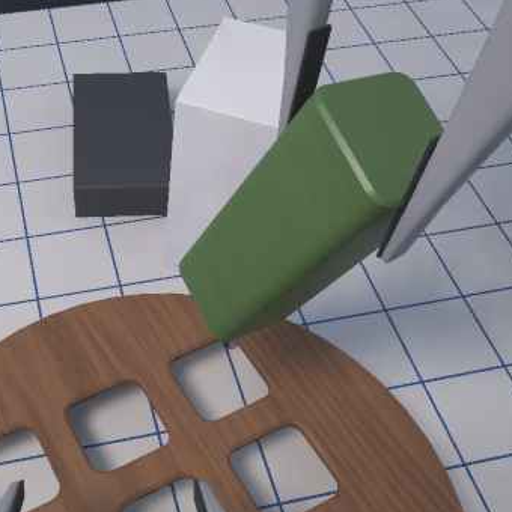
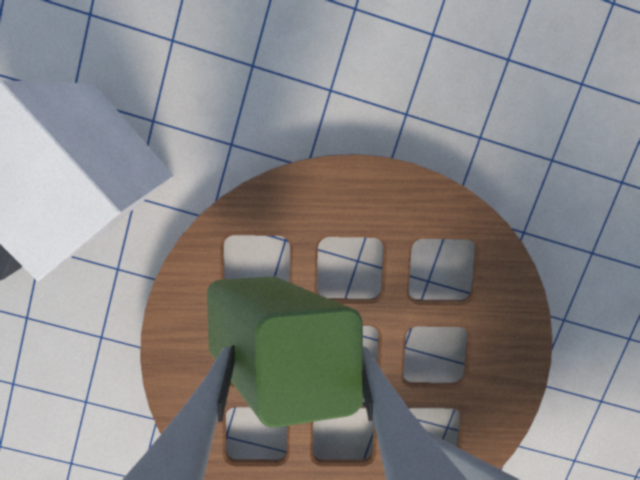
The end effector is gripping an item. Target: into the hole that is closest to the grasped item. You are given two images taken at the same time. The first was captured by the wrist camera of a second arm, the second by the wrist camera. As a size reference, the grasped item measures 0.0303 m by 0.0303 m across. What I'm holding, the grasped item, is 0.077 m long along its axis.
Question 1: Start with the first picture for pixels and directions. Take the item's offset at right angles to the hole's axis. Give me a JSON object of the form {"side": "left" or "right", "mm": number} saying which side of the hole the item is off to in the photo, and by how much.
{"side": "left", "mm": 2.3}

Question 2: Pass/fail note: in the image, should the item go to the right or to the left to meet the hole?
To the right

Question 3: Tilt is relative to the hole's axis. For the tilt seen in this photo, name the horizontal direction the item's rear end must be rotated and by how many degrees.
Left, 20°

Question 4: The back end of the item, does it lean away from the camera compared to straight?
No

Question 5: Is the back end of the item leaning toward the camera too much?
Yes

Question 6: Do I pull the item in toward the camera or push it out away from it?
Push it out away from the camera, 1.8 mm.

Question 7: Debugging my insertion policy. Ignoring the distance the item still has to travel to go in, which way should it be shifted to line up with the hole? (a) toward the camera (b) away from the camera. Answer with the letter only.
b
